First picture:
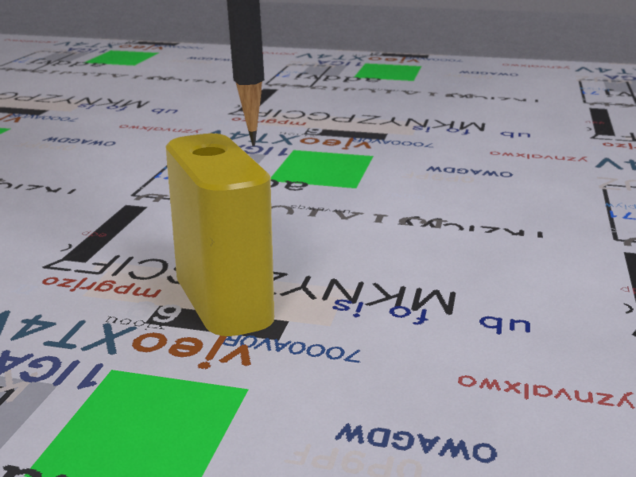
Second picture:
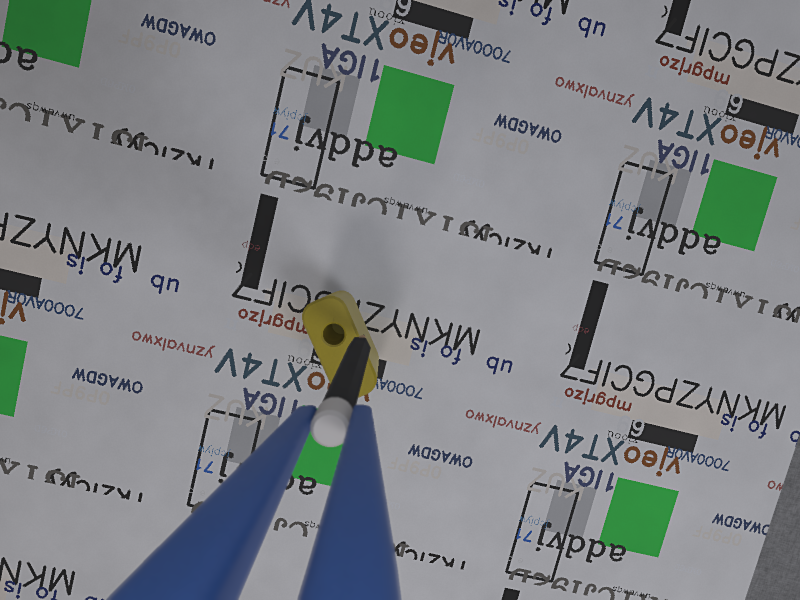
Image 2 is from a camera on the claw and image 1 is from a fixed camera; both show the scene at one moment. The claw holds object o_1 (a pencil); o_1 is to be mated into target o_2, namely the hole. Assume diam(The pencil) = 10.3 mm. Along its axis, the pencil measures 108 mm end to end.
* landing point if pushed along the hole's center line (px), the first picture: [253, 149]
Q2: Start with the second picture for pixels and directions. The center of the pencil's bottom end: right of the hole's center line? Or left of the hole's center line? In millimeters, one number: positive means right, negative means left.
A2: 15
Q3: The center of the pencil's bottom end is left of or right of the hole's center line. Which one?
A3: right
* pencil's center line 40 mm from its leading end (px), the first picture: [245, 28]
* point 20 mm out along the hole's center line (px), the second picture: [328, 341]
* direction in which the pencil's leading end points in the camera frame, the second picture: [-0.02, -0.16, 0.99]
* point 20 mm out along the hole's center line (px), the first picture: [205, 92]
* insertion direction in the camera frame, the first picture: [0.00, 0.91, 0.42]
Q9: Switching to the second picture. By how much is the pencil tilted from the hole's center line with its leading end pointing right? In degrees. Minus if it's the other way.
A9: 2
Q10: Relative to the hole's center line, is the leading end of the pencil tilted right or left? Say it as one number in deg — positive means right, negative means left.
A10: 2
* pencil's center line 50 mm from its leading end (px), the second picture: [353, 364]
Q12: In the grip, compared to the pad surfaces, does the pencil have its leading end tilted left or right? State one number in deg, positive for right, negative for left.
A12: 0
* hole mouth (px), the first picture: [208, 149]
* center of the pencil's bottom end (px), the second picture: [363, 335]
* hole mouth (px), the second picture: [333, 334]
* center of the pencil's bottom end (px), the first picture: [253, 145]
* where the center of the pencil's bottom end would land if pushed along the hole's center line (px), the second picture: [363, 334]
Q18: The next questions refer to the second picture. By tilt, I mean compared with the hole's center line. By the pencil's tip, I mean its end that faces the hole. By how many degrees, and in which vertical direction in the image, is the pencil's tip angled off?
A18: 4° up
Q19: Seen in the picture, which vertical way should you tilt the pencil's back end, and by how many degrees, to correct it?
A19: Up, 4°
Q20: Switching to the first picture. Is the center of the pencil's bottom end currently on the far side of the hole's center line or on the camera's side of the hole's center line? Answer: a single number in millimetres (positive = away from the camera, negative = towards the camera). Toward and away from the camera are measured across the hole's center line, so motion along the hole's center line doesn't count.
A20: -2
